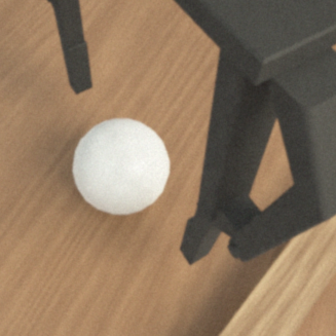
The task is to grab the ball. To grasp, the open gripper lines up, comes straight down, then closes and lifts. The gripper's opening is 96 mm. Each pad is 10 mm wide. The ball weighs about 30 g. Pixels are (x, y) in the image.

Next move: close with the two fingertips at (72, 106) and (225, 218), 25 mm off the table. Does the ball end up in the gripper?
Yes.
